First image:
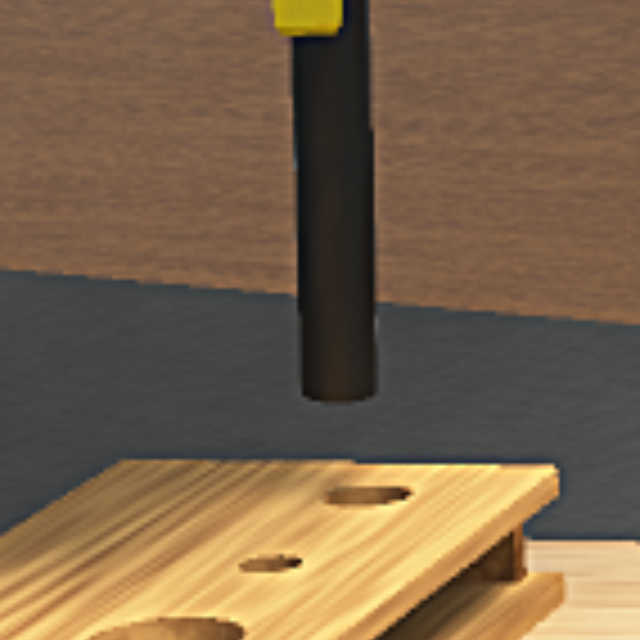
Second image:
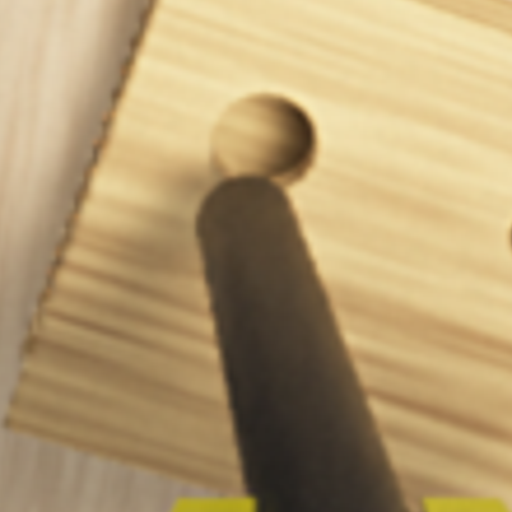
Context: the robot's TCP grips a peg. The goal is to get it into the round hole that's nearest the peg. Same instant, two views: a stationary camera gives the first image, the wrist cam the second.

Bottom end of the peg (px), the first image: (340,390)
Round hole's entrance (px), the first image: (368,494)
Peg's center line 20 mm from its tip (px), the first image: (334,201)
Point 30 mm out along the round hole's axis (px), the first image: (344,207)
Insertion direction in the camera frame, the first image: [0.08, 0.92, 0.39]
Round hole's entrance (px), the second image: (264,144)
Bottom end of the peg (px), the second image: (246,223)
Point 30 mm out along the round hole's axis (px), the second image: (283,325)
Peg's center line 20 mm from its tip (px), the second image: (280,343)
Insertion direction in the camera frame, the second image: [-0.02, -0.23, 0.97]
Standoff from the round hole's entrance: 10.7 mm
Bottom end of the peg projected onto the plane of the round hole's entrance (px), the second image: (242,167)
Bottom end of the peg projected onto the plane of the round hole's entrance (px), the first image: (348,491)
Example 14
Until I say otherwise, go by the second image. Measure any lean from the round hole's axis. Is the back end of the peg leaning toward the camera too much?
Yes
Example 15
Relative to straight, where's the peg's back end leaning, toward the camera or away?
It's leaning toward the camera.
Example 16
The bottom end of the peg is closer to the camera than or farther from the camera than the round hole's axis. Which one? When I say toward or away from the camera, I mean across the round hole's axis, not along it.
Farther
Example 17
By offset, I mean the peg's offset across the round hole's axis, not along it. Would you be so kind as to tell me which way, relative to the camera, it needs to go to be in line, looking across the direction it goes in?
Toward the camera
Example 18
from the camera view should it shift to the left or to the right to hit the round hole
to the right
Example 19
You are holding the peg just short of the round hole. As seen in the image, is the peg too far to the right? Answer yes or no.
No
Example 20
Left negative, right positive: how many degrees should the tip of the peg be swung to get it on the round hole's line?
5.0°
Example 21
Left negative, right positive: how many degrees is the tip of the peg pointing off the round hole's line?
-5.0°
